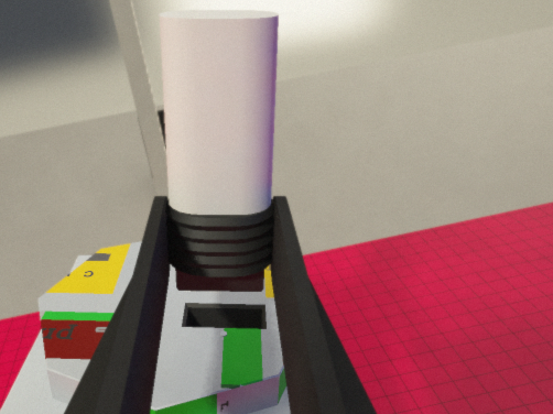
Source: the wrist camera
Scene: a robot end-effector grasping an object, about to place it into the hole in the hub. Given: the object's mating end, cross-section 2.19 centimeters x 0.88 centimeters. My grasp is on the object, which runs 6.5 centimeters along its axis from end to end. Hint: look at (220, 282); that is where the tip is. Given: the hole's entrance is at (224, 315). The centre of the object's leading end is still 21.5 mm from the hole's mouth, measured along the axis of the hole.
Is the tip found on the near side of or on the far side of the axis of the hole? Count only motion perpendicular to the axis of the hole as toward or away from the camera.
Near side
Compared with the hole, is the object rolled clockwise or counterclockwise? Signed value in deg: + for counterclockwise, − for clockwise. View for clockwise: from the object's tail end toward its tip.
0
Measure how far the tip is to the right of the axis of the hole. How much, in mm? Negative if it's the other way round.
-1.2
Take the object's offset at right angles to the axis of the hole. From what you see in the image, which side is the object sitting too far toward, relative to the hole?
The left
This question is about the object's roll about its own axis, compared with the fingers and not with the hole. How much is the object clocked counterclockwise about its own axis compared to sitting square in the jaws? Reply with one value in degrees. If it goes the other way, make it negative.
-2
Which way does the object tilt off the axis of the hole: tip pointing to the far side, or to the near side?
Near side
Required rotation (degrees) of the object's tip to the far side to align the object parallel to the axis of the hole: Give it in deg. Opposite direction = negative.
2
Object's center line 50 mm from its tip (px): (219, 87)
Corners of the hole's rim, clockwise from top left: (188, 304), (262, 306), (263, 326), (185, 324)
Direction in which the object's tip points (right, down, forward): [0.00, 0.89, 0.45]
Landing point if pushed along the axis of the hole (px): (220, 346)
